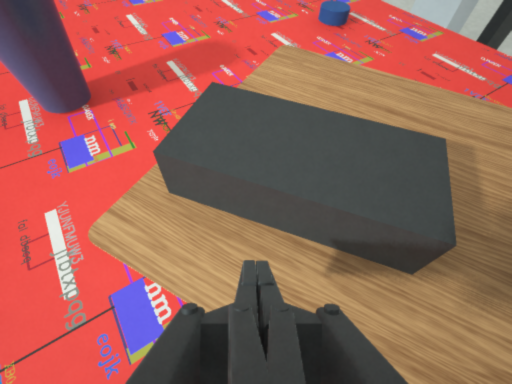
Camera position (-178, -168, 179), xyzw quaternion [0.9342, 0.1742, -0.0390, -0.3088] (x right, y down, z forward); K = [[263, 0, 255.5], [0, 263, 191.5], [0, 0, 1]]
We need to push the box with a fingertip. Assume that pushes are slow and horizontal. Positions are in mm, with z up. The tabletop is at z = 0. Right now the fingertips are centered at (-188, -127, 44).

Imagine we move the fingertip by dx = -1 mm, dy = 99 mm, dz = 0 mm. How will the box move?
It slides along with almost no turn.
